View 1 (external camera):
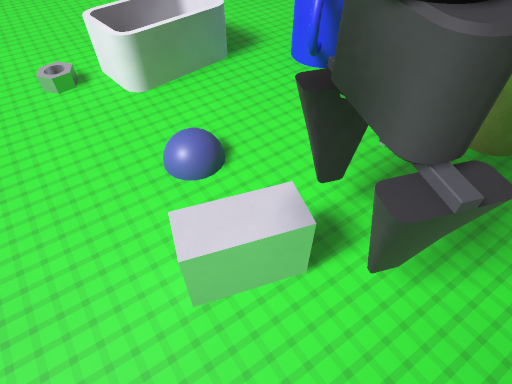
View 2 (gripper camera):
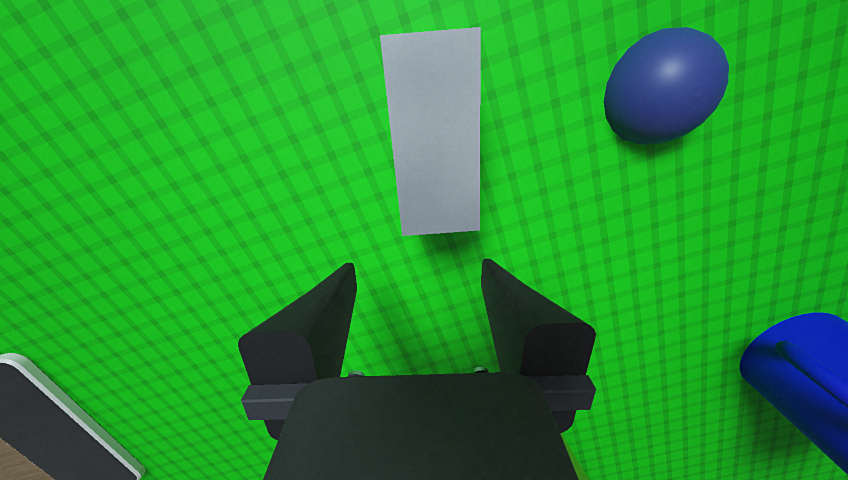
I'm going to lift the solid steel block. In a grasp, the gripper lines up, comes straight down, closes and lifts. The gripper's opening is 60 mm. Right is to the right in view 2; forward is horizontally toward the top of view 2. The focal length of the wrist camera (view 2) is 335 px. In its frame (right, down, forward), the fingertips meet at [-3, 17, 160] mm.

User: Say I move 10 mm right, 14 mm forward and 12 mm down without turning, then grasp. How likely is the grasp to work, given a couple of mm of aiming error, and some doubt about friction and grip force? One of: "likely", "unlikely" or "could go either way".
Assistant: unlikely

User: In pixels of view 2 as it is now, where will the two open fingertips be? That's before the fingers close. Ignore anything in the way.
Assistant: [378, 238] and [499, 234]
